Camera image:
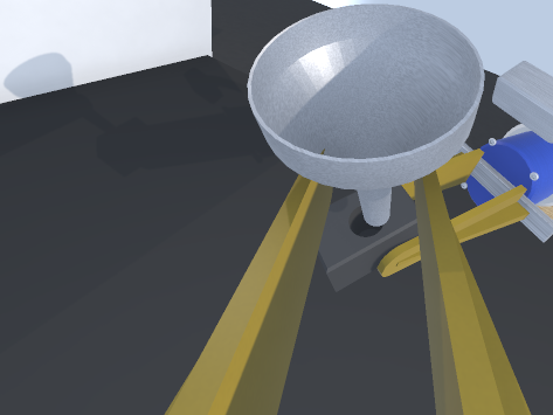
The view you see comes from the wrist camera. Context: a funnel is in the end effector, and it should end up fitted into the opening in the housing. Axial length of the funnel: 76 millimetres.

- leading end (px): (376, 214)
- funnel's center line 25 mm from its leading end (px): (373, 182)
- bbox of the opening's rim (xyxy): [348, 204, 384, 237]
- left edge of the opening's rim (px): (348, 223)
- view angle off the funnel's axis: 25.9°
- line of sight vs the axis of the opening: 28.4°
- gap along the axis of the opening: 9.7 mm
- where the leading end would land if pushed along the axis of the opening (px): (378, 225)
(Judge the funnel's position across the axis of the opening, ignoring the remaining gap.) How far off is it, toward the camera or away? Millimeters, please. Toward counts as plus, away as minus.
+3.2 mm
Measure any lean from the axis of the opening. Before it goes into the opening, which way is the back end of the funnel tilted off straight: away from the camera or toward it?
The back end is tilted 3.4° toward the camera.
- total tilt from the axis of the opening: 3.7°
